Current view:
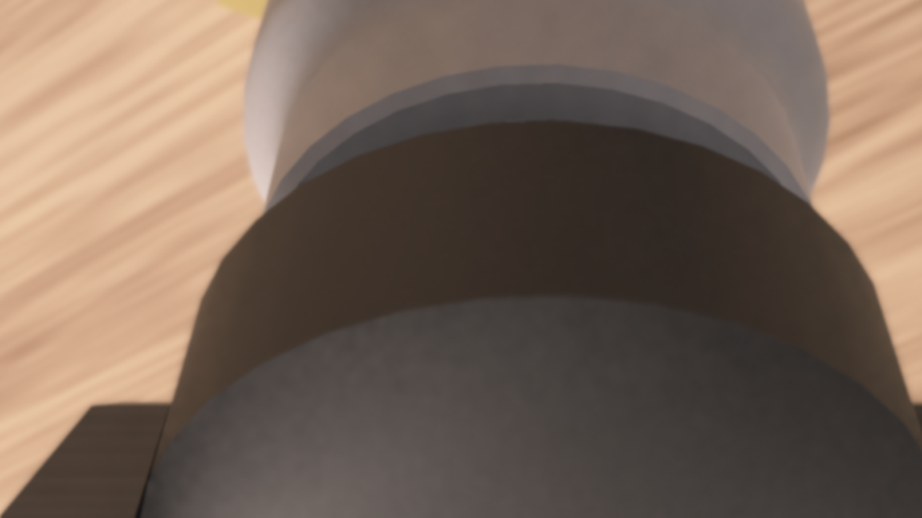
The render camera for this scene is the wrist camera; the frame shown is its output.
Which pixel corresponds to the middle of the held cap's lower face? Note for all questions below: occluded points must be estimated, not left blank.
(539, 392)

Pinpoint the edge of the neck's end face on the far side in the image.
(540, 475)

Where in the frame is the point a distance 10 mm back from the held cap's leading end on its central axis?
(540, 495)

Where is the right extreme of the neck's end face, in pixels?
(812, 303)

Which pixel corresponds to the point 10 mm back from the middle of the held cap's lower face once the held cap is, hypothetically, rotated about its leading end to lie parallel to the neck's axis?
(540, 495)

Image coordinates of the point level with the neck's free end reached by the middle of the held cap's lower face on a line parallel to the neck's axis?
(538, 302)

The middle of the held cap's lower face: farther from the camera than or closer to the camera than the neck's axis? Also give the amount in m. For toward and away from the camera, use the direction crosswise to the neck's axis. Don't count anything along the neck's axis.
closer, 0.0005 m

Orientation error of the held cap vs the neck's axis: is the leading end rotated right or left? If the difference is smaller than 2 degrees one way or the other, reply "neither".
neither
